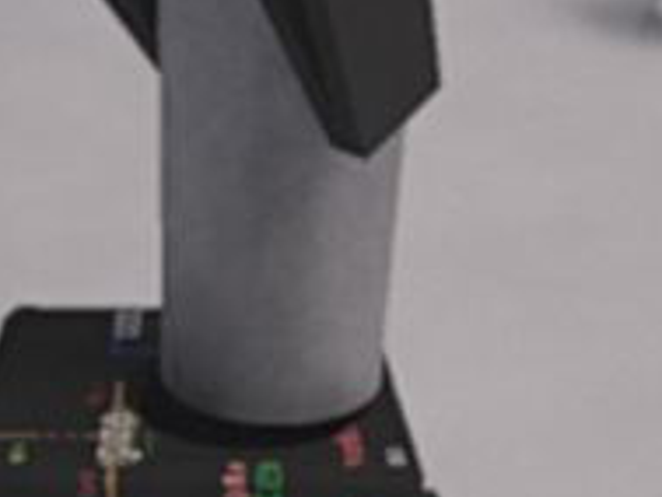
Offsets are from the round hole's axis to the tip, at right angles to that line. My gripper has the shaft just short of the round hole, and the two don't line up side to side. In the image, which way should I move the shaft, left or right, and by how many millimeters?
Left, 2.7 mm

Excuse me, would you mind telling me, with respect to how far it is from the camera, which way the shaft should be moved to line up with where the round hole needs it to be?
Nearer the camera

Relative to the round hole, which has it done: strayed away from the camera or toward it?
away
